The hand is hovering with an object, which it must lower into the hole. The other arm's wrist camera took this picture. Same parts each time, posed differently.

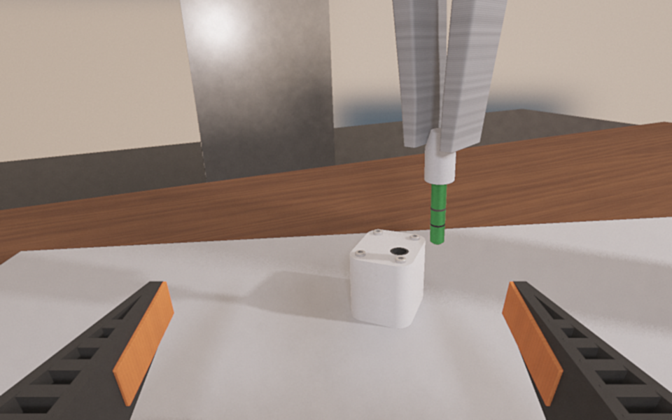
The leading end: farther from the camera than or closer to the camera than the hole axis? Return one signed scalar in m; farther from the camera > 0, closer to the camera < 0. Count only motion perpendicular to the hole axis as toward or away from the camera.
-0.0088

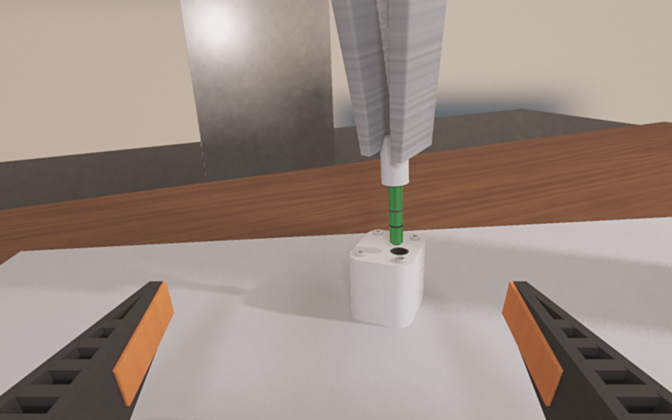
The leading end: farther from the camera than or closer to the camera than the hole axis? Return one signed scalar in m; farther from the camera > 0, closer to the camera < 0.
-0.0017

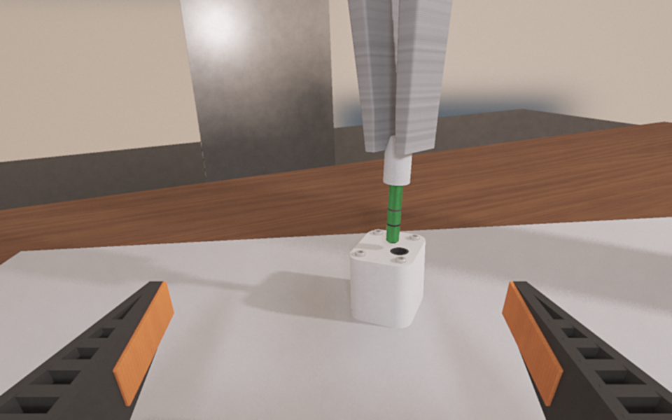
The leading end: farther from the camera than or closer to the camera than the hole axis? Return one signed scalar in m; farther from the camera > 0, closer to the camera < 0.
0.0024

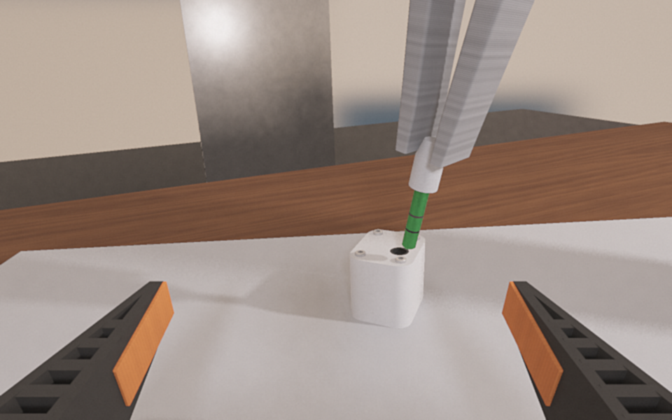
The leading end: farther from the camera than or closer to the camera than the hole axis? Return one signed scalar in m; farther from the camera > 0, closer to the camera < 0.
-0.0092

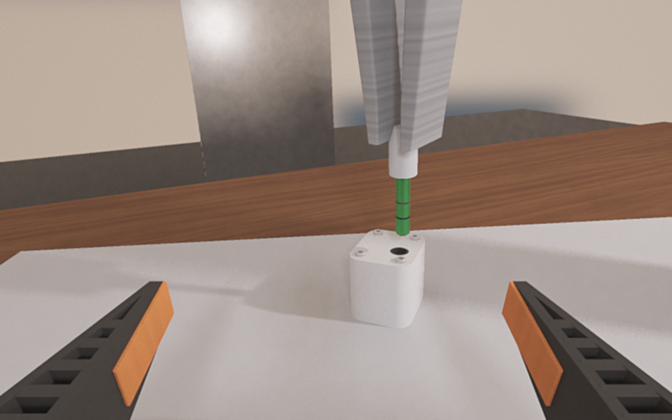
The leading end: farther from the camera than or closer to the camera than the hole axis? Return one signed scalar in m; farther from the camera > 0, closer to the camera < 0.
-0.0025

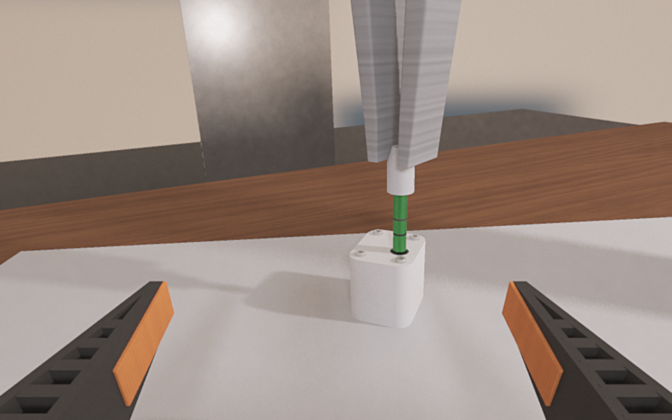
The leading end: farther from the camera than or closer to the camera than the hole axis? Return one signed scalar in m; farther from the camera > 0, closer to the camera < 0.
0.0000
